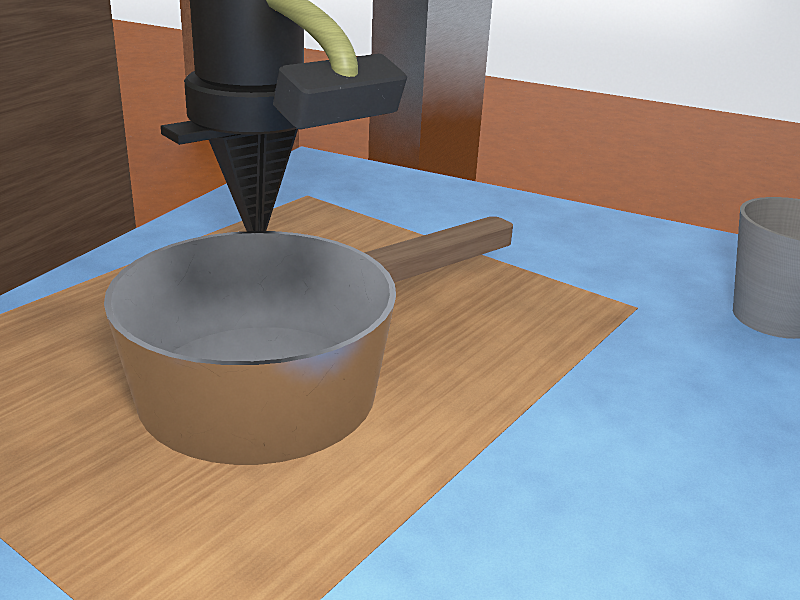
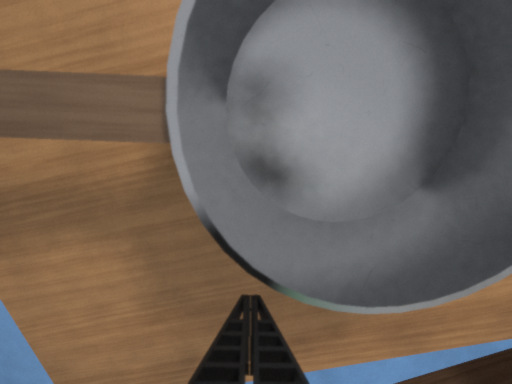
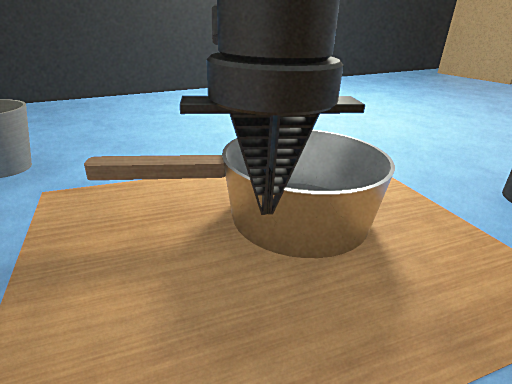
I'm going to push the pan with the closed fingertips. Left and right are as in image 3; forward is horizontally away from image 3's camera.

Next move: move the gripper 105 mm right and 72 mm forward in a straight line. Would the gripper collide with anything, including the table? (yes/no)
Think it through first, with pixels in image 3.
Path of the gripper's tip: (266, 212) to (377, 174)
Height above the table: 57 mm to 57 mm
After 15 mm, a finger hits the pan at (292, 190).
Answer: yes
